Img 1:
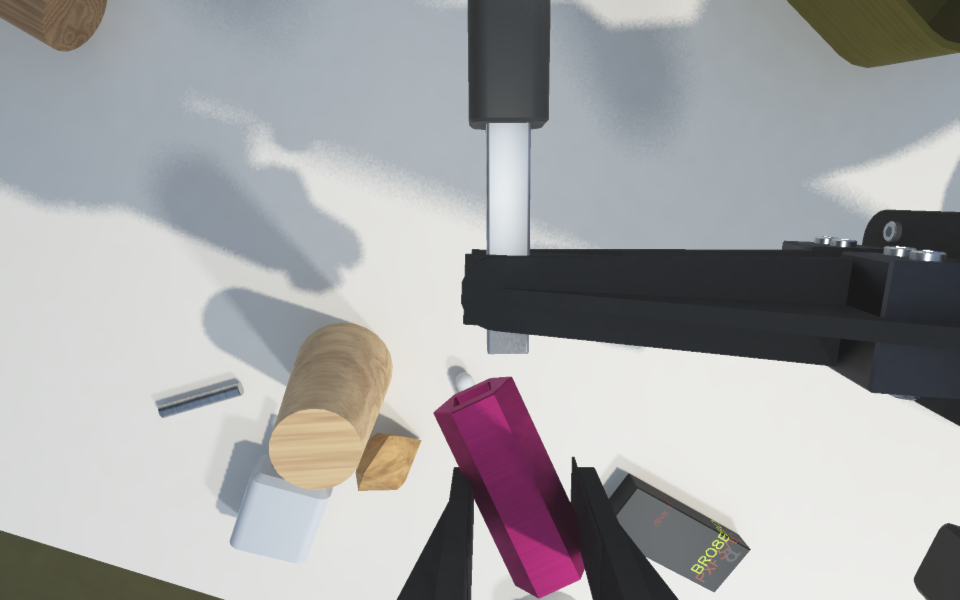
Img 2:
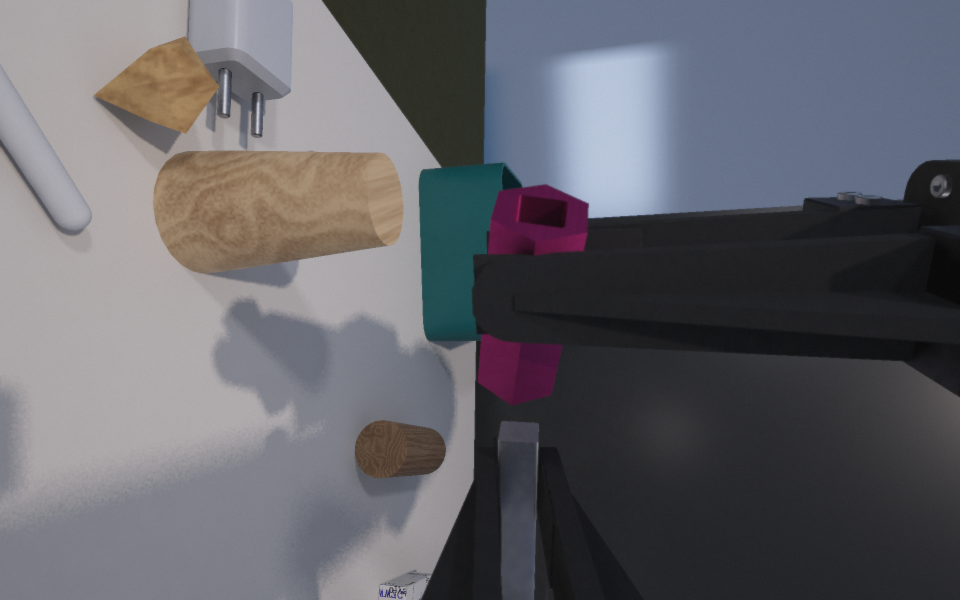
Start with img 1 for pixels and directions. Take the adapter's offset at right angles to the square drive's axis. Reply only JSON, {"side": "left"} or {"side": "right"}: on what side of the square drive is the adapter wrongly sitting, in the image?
{"side": "left"}
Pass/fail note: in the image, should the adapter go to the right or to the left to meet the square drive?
To the right
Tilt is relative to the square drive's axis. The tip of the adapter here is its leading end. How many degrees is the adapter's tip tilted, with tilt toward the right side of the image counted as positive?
-25°
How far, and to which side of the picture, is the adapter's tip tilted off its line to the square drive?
25° to the left
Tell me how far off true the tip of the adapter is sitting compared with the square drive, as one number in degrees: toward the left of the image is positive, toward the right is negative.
25°
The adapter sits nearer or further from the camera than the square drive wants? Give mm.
Further, 1.0 mm.
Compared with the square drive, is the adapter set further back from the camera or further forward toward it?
Further back
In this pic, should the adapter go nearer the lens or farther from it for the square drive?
Nearer
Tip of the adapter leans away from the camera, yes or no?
Yes
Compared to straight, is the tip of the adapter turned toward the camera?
No
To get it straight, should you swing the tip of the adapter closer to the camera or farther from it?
closer
